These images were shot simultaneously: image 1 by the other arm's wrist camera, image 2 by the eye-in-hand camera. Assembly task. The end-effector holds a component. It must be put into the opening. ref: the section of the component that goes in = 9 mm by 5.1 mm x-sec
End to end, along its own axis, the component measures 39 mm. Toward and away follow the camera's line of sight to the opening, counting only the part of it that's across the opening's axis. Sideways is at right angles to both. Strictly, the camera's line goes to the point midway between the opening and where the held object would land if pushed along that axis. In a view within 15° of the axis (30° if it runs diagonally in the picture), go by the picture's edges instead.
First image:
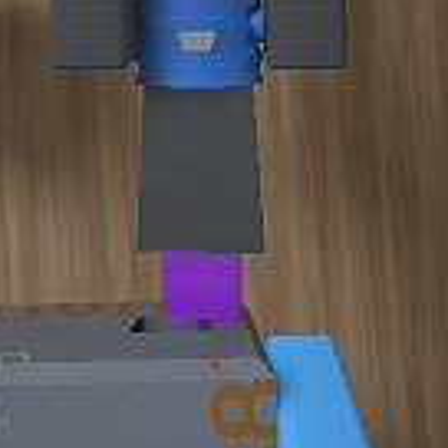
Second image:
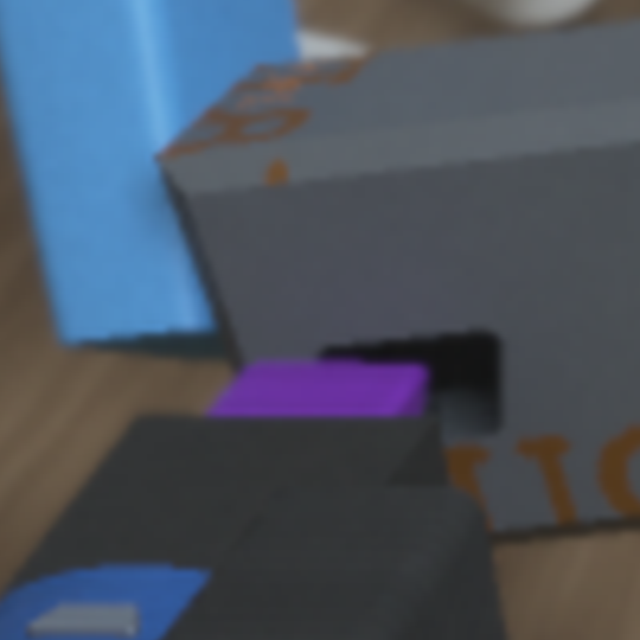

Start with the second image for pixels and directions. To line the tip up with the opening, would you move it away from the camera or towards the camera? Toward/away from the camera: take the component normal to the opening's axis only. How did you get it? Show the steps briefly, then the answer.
The second image: tip at (346, 408), opening at (420, 390)
The first image: tip at (202, 311), opening at (171, 323)
Let g be the gap along the axis, d the offset away from the second image's camera, and s the offset to the right in the second image
s ≈ -2.3 mm
In the second image it looks 2.8 mm out along the axis: 0.49 g + 0.87 d + 0.01 s = 2.8
In the first image it looks 1.2 mm out along the axis: 0.95 g + 0.21 d + 0.21 s = 1.2
Solving: g = 1.2 mm, d = 2.6 mm
Answer: Towards

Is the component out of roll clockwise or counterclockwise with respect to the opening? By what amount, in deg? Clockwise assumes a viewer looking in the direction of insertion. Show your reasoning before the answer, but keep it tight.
Across its tip, its midline runs from (257, 407) to (435, 408)
Matched to the opening, that would run from (260, 417) to (432, 398)
So it's rolled about 7° clockwise
Answer: Clockwise, 7°
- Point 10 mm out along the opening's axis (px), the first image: (170, 231)
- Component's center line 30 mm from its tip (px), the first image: (198, 41)
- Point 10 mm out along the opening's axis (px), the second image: (358, 475)
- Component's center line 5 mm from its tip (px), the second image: (313, 449)
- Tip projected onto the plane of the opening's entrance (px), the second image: (353, 399)
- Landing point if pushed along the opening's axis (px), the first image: (202, 322)

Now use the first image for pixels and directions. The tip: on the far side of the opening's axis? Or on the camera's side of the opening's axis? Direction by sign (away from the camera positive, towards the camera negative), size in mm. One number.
0.3
